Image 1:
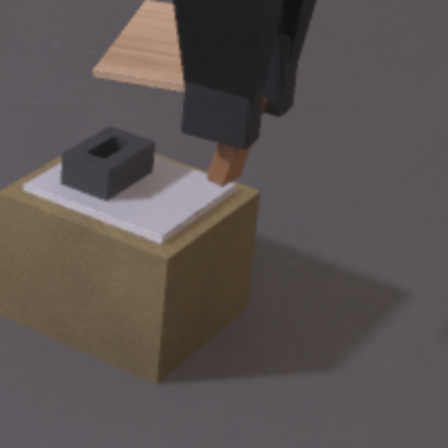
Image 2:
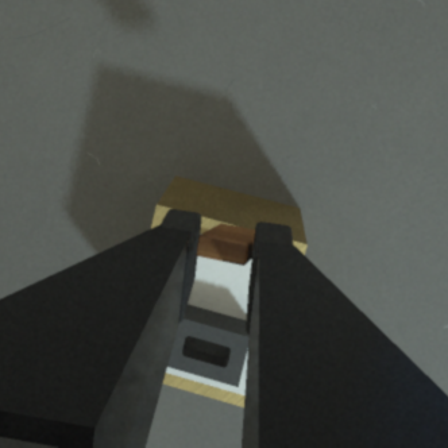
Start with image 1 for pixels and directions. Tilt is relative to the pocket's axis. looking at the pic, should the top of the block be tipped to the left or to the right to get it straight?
left

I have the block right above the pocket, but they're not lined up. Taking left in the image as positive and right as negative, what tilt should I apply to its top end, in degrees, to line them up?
13°

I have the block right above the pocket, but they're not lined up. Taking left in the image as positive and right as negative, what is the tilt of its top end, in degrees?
-13°

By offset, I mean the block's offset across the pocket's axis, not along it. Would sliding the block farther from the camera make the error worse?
No

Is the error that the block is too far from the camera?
No

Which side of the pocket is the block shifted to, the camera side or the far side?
The camera side, 22 mm.

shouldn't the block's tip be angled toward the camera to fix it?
no

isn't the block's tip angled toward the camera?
yes

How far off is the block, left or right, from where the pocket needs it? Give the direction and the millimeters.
34 mm right

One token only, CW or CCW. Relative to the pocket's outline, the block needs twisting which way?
CW
